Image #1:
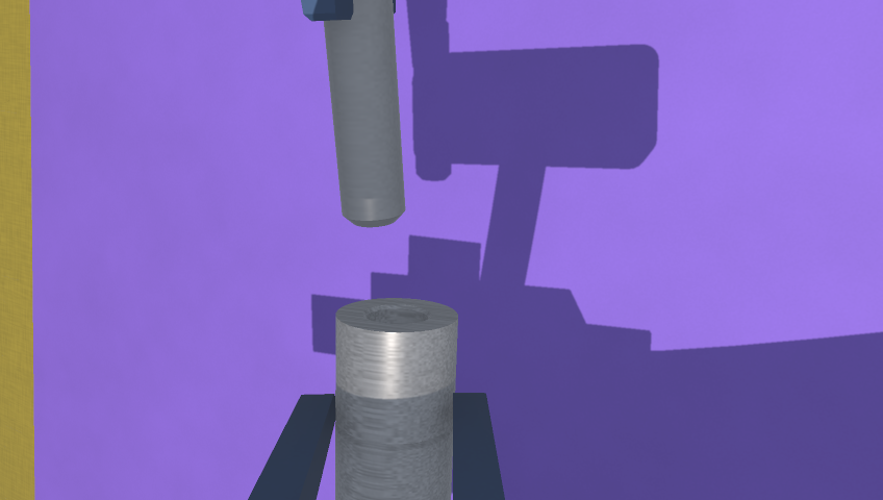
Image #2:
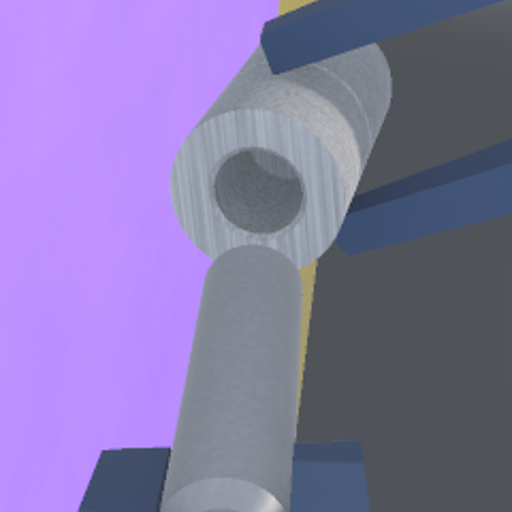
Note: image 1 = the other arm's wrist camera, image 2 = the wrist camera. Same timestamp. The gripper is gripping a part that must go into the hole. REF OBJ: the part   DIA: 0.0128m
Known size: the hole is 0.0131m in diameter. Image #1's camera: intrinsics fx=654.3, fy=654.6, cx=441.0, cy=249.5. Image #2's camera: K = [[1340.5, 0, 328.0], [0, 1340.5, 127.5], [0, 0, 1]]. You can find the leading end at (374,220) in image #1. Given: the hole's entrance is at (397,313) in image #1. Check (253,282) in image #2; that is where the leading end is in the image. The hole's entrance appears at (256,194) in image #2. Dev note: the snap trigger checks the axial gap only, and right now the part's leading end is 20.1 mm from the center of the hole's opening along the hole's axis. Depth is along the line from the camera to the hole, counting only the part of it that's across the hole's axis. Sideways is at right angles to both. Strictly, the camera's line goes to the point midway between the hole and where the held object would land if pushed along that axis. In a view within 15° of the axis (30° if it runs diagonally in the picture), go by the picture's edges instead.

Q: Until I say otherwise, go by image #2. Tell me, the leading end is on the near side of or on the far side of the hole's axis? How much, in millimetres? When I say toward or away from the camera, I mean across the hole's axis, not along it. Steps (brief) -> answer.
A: Image #2: leading end at (253,282), hole at (256,194)
Image #1: leading end at (374,220), hole at (397,313)
Let g be the gap along the axis, d the offset away from image #2's camera, and s the offset to the right in image #2
s ≈ 5.4 mm
In image #2 it looks 10.1 mm out along the axis: 0.44 g + 0.9 d - 0.03 s = 10.1
In image #1 it looks 18.7 mm out along the axis: 0.96 g + 0.22 d - 0.18 s = 18.7
Solving: g = 20.1 mm, d = 1.6 mm
Final answer: far side, 1.6 mm
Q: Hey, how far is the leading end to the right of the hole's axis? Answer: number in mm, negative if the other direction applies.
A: 5.4
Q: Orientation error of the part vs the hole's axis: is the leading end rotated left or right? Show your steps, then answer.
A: Leading end at (253,282)
30 mm back along its center line: (238,410)
If it were straight, that would be at (192,403)
The difference has a component of 43.5 px right
At about 9.13 px/mm, that's 43.5 / 9.13 = 4.8 mm
Its back end leans asin(4.8 / 30) = 9° that way, so its leading end points left
Final answer: left
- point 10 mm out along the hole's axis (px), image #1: (398,267)
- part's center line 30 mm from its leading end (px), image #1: (362,67)
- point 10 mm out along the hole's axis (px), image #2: (240,222)
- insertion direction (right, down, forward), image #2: [0.17, -0.34, 0.92]
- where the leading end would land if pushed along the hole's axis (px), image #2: (285,219)
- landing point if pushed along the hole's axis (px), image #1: (373,316)
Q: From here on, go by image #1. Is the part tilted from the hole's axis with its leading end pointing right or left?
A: right
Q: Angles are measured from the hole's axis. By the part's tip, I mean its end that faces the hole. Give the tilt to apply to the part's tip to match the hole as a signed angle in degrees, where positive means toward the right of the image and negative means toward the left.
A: -5°
